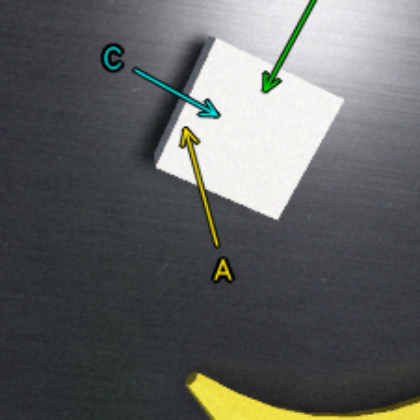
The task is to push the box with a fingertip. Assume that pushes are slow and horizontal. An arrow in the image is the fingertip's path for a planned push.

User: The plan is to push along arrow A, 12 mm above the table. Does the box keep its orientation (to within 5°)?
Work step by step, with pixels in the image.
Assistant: The push goes from [217, 245] to [185, 129].
In the image, it goes mostly up.
The center of mass is at [243, 128].
The push's line passes left of the center of mass.
Pushing up, left of the center of mass, turns it clockwise.
Answer: No.
